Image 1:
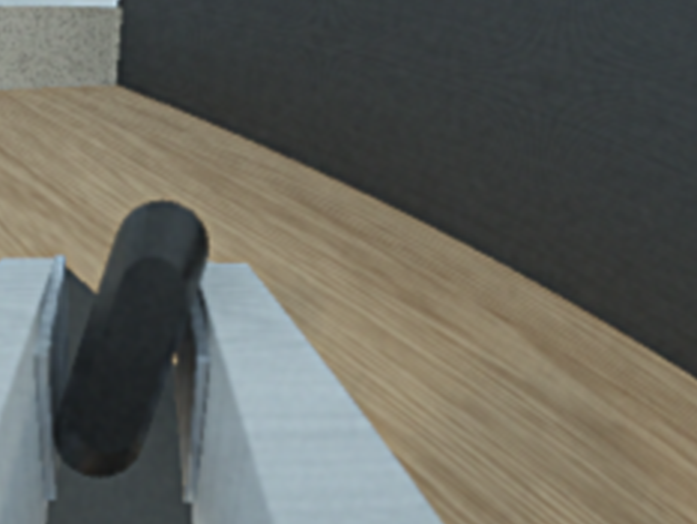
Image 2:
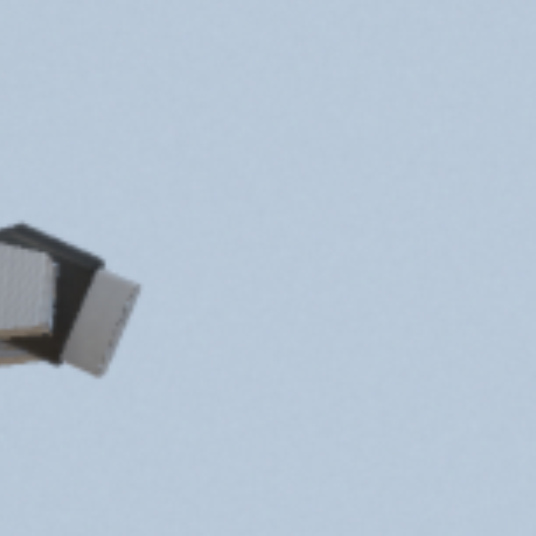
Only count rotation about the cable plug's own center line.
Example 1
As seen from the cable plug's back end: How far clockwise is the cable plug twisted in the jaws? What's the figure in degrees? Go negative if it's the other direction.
17.4
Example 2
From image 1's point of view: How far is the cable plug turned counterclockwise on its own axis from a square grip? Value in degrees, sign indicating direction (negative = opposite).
-17.4
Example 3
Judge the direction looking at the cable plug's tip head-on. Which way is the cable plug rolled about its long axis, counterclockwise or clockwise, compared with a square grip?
Counterclockwise
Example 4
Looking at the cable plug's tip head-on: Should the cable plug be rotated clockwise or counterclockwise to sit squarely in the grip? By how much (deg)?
Clockwise, 17.4 degrees
